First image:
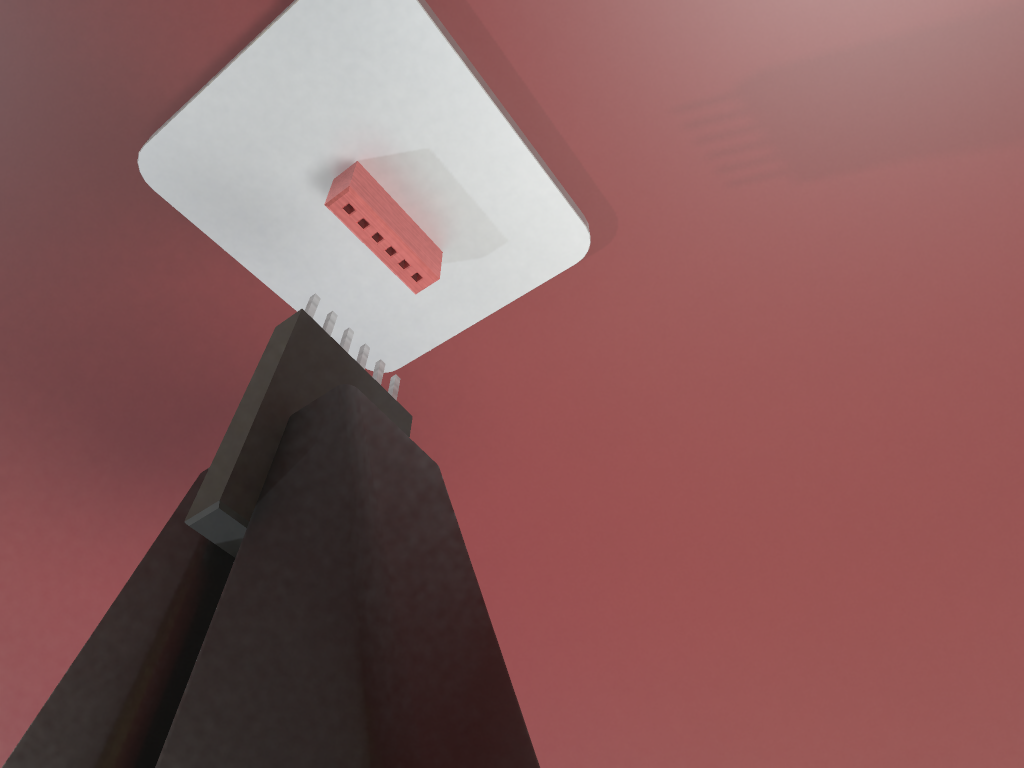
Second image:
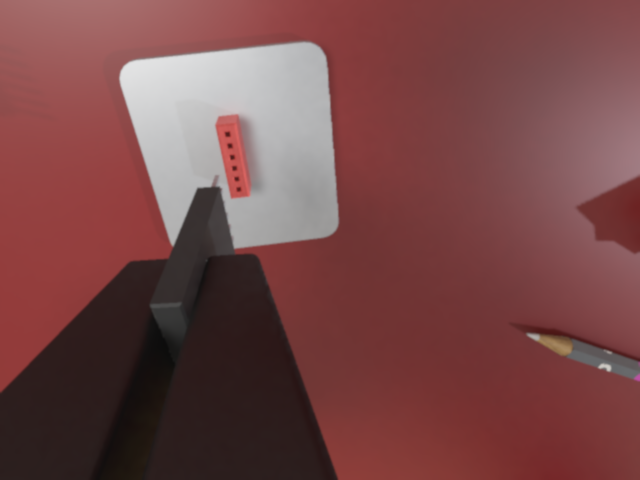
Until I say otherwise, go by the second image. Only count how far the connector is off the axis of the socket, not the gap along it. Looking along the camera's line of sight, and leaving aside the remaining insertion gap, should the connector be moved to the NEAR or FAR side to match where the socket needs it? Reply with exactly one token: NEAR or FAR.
NEAR
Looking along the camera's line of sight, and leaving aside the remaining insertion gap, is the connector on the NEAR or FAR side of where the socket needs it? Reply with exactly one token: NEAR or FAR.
FAR
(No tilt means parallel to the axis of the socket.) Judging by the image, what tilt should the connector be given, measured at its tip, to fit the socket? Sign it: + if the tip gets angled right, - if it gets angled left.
-2.3°
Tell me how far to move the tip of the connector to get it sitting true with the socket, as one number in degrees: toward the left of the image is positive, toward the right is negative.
2.3°
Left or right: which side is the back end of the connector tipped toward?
Left
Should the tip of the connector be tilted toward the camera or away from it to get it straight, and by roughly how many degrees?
Away from the camera, 6.6°
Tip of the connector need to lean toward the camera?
No
